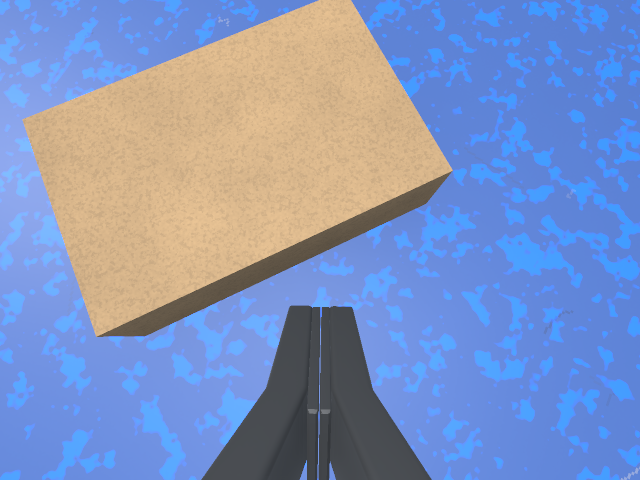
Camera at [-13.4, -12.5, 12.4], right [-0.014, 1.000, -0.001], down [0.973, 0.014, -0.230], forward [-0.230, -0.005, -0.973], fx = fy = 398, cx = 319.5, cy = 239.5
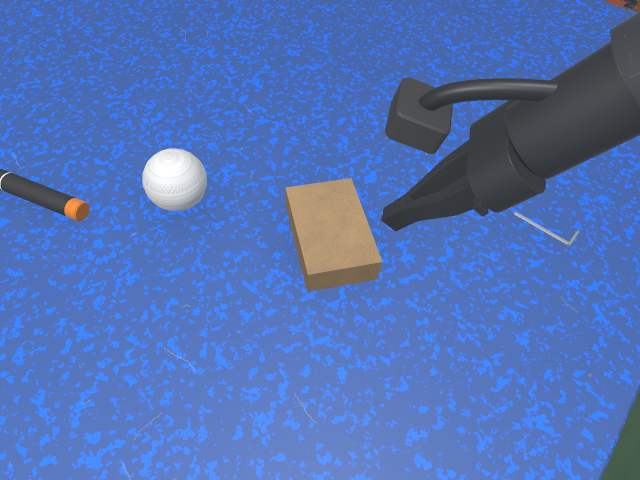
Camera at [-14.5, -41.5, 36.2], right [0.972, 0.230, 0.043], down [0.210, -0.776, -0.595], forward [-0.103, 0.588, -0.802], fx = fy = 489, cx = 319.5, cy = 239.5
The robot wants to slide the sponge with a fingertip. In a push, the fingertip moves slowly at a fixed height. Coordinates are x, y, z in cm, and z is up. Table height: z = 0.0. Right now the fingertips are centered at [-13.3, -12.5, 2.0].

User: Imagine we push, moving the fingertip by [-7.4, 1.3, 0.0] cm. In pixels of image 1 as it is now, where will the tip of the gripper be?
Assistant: [367, 81]

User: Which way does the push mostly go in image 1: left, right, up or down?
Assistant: up

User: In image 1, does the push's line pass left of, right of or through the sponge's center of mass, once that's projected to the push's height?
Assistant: Right of it

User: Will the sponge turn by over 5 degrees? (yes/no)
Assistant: yes
